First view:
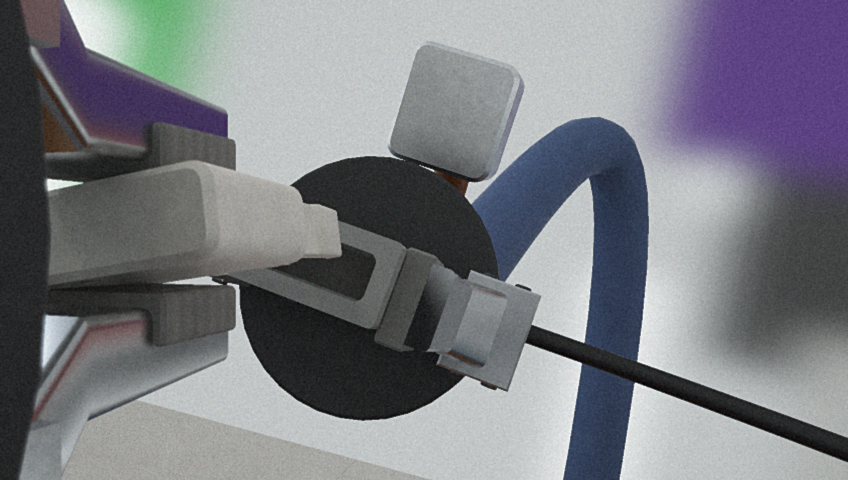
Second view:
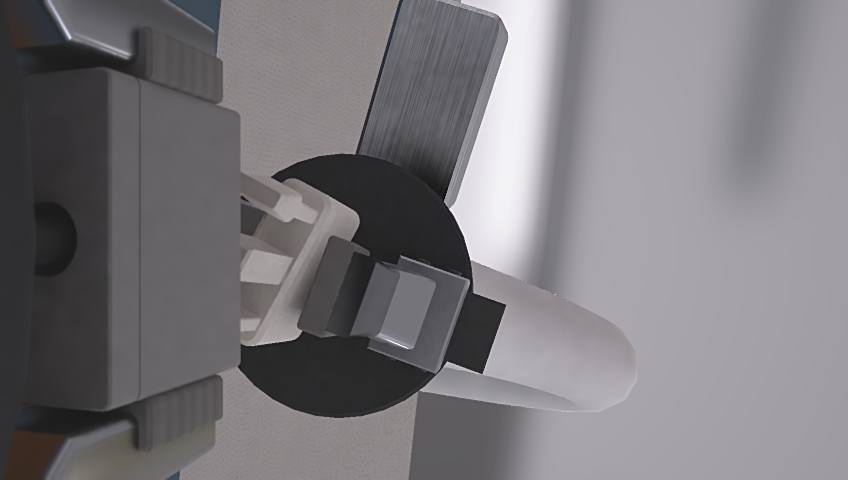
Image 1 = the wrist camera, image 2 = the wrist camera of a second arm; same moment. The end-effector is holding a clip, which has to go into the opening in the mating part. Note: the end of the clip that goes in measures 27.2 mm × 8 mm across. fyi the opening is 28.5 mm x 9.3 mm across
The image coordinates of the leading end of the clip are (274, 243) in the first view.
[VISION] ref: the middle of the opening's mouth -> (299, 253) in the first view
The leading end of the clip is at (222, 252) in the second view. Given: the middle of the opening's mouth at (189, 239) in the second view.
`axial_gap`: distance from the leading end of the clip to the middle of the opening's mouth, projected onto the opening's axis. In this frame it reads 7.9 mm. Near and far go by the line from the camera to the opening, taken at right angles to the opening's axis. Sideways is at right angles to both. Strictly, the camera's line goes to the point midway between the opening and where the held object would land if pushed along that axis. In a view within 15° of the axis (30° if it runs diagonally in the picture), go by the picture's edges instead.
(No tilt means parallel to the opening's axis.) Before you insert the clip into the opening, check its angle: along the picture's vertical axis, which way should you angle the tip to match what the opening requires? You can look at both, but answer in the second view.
Down

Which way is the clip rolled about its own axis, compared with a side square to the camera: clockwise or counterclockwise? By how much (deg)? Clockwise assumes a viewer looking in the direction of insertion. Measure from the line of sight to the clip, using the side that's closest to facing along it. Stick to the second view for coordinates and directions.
Counterclockwise, 18°

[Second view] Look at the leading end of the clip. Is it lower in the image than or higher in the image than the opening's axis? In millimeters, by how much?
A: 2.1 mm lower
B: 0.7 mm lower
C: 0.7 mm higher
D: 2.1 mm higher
A

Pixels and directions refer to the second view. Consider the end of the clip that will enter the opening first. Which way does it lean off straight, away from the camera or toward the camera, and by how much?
Toward the camera, 8°

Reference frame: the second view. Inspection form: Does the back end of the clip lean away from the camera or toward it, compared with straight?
The back end leans 8° away from the camera.

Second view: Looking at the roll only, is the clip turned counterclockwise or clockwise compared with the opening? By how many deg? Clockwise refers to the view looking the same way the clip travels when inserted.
Counterclockwise, 27°

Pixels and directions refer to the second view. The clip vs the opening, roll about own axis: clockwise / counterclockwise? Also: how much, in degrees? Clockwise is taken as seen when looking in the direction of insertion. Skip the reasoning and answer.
Counterclockwise, 27°

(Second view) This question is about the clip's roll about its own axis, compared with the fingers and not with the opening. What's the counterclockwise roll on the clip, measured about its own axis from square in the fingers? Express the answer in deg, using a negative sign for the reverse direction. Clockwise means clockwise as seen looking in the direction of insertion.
+9
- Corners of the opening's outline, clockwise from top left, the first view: (240, 205), (378, 256), (360, 304), (221, 251)
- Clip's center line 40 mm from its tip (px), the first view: (101, 228)
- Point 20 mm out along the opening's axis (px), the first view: (258, 237)
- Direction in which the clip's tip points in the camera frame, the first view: [0.27, 0.05, 0.96]
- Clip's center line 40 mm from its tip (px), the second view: (306, 268)
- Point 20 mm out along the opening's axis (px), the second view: (263, 239)
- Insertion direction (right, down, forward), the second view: [-0.28, 0.00, -0.96]
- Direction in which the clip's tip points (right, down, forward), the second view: [-0.14, -0.10, -0.98]
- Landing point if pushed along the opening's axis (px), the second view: (189, 253)
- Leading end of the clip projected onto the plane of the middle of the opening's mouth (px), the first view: (289, 249)
